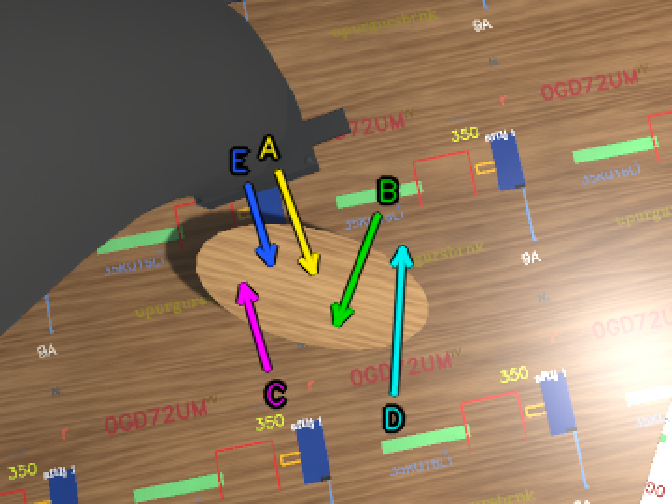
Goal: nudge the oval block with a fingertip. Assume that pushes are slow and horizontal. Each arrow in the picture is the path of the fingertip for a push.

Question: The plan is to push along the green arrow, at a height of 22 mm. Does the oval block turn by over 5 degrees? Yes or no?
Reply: Yes
